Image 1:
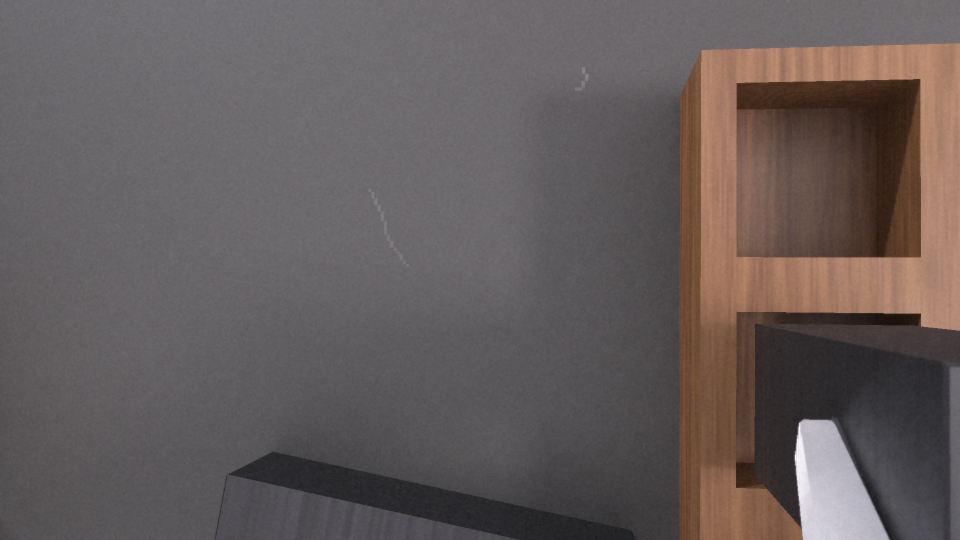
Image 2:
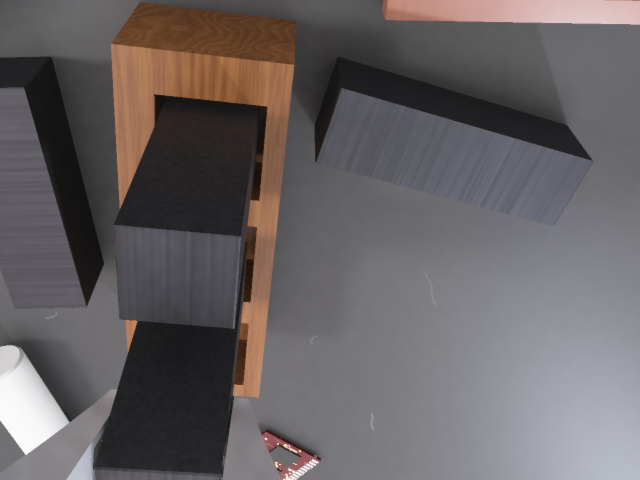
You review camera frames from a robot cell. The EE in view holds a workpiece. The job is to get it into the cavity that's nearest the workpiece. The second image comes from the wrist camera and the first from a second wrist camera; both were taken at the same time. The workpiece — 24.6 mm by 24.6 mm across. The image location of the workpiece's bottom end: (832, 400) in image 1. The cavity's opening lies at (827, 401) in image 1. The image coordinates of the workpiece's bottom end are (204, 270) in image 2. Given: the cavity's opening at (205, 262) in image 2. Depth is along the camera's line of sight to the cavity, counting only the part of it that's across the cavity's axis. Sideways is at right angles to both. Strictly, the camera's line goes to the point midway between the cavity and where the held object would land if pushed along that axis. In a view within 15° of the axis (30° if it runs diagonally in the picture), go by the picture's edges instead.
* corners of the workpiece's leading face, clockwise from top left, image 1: (754, 323), (912, 325), (913, 479), (754, 474)
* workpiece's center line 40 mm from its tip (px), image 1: (923, 442)
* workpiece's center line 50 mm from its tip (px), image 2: (180, 397)
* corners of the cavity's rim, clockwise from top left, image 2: (156, 217), (257, 227), (250, 302), (157, 294)
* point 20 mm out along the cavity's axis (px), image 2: (197, 304)
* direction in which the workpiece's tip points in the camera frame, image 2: [-0.02, -0.58, 0.82]
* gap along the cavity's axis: 3.5 mm
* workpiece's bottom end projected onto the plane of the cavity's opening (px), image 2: (205, 263)
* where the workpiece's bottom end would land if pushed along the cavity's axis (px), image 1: (827, 398)
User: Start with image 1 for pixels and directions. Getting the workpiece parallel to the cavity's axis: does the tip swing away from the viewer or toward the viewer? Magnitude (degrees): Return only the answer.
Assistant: 0 degrees
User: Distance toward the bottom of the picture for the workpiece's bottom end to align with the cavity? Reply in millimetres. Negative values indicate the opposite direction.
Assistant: 0.5
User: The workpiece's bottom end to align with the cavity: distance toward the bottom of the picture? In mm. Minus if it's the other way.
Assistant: 0.5
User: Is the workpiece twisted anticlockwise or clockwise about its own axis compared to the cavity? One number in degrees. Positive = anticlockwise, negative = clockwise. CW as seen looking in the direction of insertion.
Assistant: 0
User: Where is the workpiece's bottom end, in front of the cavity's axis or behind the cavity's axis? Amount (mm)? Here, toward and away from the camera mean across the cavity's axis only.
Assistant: in front, 0.3 mm
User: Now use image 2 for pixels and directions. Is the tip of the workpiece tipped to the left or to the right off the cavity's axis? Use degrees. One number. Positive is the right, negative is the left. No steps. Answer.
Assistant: 0
